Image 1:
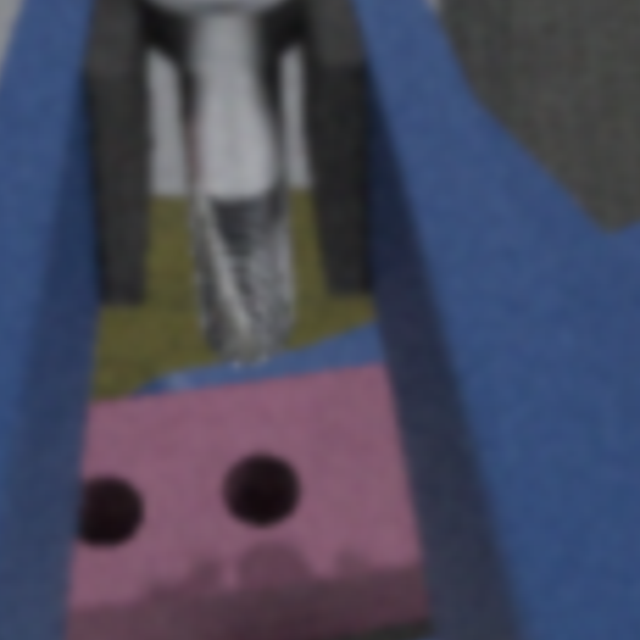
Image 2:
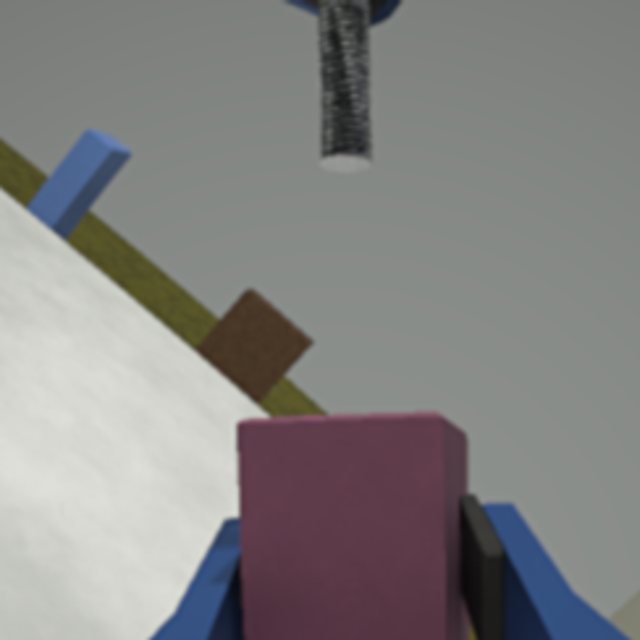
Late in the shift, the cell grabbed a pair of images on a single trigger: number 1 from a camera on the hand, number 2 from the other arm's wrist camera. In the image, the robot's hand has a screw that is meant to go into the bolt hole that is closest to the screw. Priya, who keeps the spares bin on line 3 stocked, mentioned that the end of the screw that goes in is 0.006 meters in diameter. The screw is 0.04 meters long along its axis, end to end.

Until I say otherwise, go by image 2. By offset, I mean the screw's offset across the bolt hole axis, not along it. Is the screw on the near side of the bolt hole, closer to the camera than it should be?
No

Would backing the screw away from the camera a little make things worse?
Yes

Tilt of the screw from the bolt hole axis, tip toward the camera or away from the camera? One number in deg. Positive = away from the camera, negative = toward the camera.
-1

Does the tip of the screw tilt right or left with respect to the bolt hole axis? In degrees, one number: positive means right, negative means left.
-1

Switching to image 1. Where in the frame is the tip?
[246, 326]

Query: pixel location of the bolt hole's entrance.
[261, 490]

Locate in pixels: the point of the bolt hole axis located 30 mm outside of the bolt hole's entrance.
[257, 310]

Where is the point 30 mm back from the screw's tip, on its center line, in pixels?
[227, 53]

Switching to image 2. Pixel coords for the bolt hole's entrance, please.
[362, 423]

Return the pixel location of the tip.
[347, 164]

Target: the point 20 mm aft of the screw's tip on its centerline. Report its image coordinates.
[343, 12]

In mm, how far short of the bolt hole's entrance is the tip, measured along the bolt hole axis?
29.6 mm

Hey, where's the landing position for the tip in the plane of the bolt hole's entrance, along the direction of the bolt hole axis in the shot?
[355, 423]

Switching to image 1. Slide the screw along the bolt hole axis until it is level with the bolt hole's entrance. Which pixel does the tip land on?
[252, 501]

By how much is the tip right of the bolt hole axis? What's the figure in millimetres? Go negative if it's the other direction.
-0.7
